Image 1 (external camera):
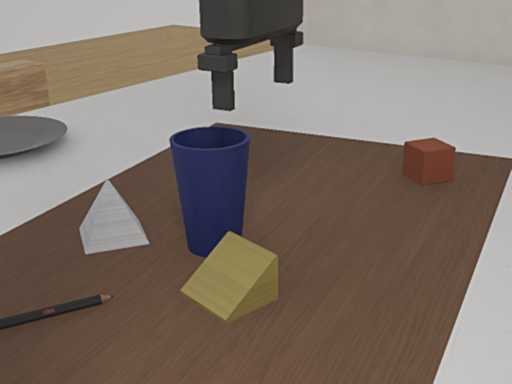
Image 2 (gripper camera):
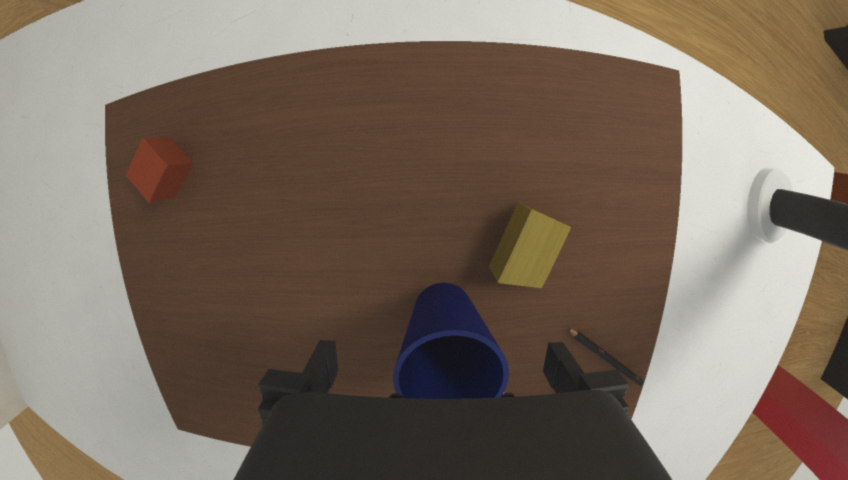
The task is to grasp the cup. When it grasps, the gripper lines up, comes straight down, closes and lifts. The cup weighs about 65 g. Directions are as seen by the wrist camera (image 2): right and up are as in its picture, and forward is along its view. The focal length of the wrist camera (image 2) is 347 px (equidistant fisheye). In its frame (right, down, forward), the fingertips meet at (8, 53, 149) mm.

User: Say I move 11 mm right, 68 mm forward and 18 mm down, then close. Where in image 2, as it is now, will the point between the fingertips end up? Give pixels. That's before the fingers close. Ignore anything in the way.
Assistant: (453, 350)

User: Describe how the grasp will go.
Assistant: It's held firmly, and lifts cleanly.

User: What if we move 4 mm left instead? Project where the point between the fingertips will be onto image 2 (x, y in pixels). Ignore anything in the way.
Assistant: (434, 359)

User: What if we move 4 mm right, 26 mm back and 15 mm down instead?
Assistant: (455, 415)

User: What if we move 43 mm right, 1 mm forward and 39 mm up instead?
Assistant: (539, 273)

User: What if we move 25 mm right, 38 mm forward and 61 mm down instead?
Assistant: (480, 429)

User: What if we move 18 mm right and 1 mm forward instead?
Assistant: (482, 358)

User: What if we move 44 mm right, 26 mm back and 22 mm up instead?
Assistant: (562, 321)

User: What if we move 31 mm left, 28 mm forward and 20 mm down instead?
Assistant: (382, 376)

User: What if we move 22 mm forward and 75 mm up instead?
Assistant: (441, 196)
